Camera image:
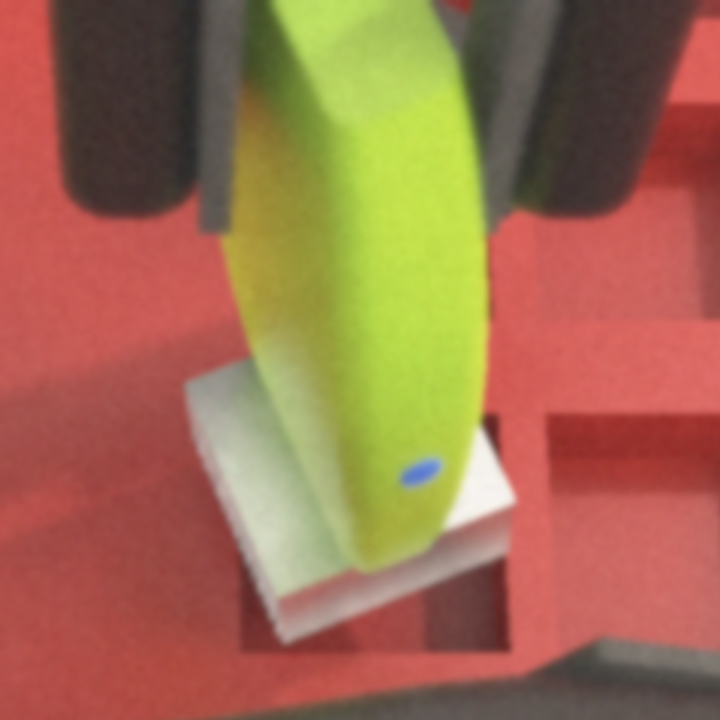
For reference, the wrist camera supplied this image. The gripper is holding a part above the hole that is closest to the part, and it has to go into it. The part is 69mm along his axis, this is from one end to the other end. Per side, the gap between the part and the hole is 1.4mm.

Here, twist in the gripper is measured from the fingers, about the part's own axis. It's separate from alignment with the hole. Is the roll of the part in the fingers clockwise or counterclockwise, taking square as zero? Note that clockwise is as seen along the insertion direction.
Counterclockwise
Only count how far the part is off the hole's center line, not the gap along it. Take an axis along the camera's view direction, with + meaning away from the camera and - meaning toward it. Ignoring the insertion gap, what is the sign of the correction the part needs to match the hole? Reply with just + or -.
-
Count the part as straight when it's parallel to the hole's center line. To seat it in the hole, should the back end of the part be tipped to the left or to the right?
right
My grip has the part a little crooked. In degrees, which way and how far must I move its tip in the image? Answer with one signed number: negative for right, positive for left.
4.8°
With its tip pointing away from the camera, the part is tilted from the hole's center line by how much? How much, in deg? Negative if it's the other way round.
4.5
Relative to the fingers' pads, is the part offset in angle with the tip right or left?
Right
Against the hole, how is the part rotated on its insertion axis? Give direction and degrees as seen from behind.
Anticlockwise 21.2°
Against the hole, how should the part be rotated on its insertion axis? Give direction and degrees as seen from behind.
Clockwise 21.2°
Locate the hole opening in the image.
[372, 531]
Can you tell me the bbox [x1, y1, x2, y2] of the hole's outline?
[237, 412, 512, 654]
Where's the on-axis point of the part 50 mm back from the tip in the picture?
[337, 161]
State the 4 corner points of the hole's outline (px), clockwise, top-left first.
[237, 412], [499, 412], [512, 654], [239, 654]
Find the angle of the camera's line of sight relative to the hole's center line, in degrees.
27.2°
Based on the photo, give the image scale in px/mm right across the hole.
11.9
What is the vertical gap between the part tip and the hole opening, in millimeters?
3.3 mm
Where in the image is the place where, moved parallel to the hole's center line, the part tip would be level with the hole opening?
[345, 518]
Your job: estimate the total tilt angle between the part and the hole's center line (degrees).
6.6°
